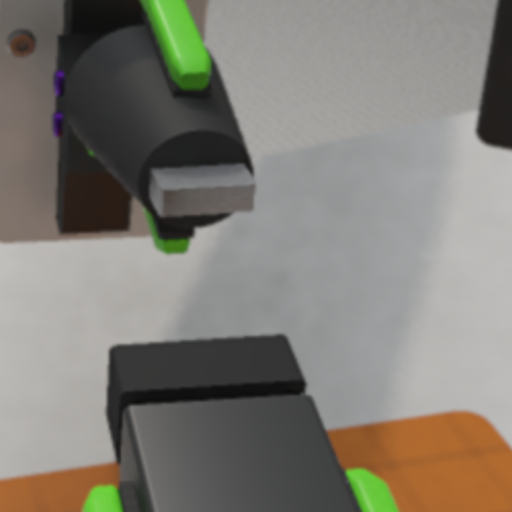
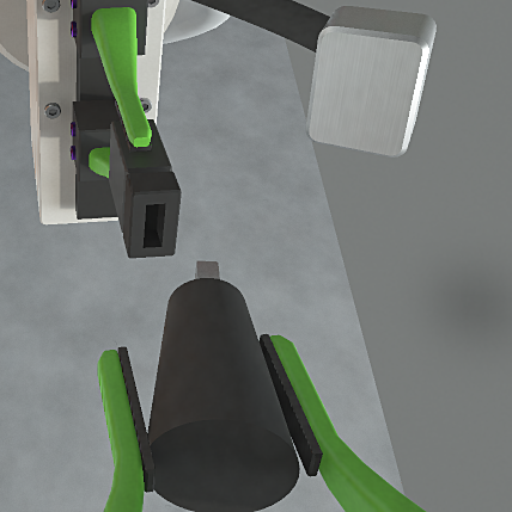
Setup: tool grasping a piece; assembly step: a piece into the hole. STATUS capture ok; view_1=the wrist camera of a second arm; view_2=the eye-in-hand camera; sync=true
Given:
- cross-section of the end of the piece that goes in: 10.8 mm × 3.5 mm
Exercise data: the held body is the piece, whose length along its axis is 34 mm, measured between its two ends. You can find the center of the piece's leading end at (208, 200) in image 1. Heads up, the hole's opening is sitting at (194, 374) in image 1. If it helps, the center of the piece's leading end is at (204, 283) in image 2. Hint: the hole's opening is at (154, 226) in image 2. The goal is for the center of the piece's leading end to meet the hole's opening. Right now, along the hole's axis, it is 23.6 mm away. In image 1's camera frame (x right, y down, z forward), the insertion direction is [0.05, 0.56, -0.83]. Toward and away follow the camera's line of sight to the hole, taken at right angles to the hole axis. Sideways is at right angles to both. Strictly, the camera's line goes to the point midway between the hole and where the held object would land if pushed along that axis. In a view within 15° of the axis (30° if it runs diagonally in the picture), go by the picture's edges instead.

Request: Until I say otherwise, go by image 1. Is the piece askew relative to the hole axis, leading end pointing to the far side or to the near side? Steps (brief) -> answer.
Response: Leading end at (208, 200)
30 mm back along its center line: (150, 106)
If it were straight, that would be at (156, 67)
The difference has a component of 32.9 px to the far side
At about 6.34 px/mm, that's 32.9 / 6.34 = 5.2 mm
Its rear end leans asin(5.2 / 30) = 10° that way, so its leading end points to the near side
So: near side

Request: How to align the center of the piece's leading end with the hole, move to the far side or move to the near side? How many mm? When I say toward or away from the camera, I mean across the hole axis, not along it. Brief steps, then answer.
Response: Image 1: leading end at (208, 200), hole at (194, 374)
Image 2: leading end at (204, 283), hole at (154, 226)
Let g be the gap along the axis, d the offset away from image 1's camera, and s the offset to the right in image 1
s ≈ 7.3 mm
In image 1 it looks 17.8 mm out along the axis: 0.71 g - 0.7 d + 0.03 s = 17.8
In image 2 it looks 5.2 mm across the axis (right is positive): -0.81 d + 0.59 s = 5.2
Solving: g = 23.7 mm, d = -1.1 mm
So: 1.1 mm to the far side

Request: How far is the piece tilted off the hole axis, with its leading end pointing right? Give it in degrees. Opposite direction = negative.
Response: 5

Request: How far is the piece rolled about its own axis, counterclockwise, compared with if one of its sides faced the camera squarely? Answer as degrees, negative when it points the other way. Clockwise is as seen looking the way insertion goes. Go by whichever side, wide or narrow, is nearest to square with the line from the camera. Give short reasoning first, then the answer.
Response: Across its leading end, its midline runs from (163, 203) to (254, 198)
Square to the camera, that would run from (169, 224) to (249, 176)
So it's rolled about 31° counterclockwise
So: 31

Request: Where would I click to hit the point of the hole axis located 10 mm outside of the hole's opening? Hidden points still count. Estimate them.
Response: (173, 307)

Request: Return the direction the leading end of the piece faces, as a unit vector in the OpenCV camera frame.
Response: [0.06, 0.39, -0.92]

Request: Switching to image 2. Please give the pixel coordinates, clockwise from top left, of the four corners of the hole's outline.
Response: (146, 204), (165, 203), (161, 246), (143, 248)

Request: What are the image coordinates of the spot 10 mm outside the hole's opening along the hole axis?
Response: (164, 259)

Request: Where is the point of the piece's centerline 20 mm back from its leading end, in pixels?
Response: (212, 380)

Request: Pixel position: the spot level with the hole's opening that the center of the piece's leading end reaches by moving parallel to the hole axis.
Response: (173, 199)

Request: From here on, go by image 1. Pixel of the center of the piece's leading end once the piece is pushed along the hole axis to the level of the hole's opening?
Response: (264, 344)
